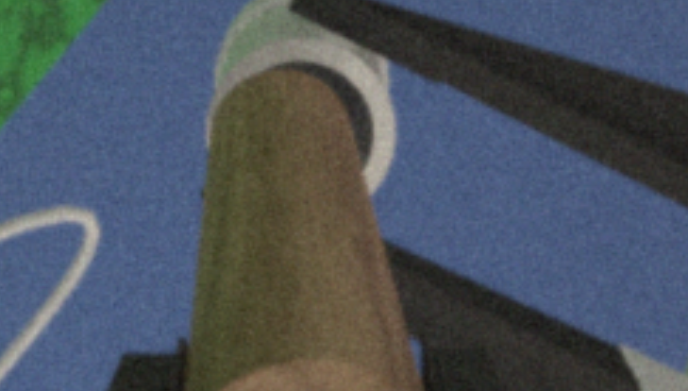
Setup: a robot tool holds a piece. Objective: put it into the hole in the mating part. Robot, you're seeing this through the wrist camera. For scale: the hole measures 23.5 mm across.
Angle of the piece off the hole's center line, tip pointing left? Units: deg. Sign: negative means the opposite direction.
2
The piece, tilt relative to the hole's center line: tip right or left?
Left
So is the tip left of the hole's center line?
Yes
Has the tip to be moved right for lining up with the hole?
Yes
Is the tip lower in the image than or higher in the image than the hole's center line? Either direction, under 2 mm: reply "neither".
neither
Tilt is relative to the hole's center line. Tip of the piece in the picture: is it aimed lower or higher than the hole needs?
higher
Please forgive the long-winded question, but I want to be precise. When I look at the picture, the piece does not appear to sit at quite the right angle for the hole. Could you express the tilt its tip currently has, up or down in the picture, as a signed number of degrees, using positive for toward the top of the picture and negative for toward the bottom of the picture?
+2°
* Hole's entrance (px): (300, 135)
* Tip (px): (280, 140)
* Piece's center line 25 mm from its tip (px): (284, 188)
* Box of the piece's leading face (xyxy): [209, 69, 351, 207]
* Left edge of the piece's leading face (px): (209, 140)
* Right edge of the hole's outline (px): (374, 135)
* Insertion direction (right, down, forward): [0.01, -0.39, 0.92]
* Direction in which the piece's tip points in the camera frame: [-0.03, -0.42, 0.91]
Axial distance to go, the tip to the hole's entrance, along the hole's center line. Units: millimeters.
Hard to tell from nearly end-on: about 0 to 6 mm. A look from the side would help.
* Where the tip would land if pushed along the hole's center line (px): (280, 139)
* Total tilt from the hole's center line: 3°
